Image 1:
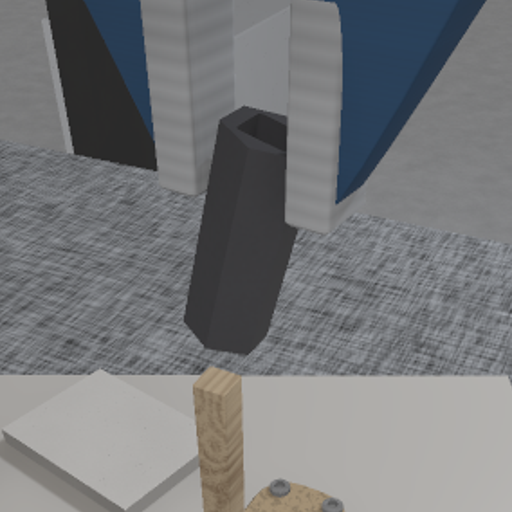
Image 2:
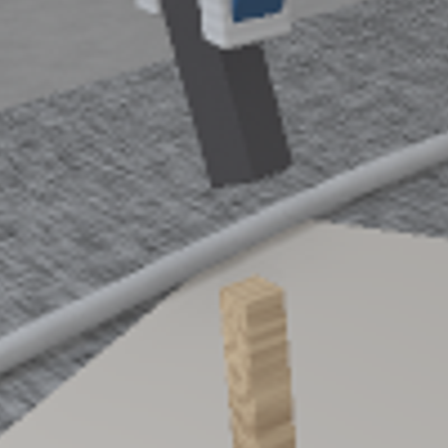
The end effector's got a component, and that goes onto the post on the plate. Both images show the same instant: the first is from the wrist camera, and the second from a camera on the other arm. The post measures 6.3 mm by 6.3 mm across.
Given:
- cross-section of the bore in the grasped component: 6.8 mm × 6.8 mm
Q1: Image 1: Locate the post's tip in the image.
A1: (217, 380)
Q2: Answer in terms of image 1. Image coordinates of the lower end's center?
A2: (225, 329)
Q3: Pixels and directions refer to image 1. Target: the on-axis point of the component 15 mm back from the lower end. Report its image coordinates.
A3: (247, 235)
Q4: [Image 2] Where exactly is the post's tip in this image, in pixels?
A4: (251, 289)
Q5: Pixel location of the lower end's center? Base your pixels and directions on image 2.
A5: (251, 173)
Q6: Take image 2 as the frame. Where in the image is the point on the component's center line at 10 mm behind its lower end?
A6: (231, 100)
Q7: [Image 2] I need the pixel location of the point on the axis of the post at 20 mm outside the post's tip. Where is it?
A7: (239, 145)
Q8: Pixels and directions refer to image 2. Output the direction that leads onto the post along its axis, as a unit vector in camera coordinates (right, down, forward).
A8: [0.10, 0.93, 0.34]
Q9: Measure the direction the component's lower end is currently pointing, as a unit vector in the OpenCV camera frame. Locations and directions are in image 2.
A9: [0.27, 0.95, 0.17]
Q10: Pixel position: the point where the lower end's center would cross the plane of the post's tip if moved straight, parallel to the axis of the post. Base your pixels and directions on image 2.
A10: (258, 268)
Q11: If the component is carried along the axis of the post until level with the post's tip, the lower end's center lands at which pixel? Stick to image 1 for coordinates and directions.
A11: (228, 403)
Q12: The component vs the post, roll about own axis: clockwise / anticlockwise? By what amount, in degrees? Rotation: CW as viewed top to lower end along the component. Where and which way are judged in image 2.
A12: 2° anticlockwise
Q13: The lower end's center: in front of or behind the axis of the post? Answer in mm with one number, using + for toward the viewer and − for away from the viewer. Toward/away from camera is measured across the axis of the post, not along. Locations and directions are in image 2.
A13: -6.4
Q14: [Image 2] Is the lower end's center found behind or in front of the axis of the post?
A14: behind
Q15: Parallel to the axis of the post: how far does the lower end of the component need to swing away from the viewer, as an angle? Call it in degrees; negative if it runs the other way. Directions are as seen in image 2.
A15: 10
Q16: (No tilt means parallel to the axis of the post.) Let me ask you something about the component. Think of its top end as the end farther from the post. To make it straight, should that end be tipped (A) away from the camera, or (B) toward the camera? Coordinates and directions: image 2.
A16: B
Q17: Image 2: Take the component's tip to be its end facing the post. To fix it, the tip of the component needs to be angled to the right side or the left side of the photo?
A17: It needs to be angled to the left side.
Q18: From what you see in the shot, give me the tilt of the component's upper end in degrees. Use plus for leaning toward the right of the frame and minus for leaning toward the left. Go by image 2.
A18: -10°
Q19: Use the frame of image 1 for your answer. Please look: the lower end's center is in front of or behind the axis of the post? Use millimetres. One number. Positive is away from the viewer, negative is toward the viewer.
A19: -6.3
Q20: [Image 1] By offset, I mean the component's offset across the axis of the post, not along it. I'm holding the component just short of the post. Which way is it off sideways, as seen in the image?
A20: Right.
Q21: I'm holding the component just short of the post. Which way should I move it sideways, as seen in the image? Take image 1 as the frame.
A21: Left.
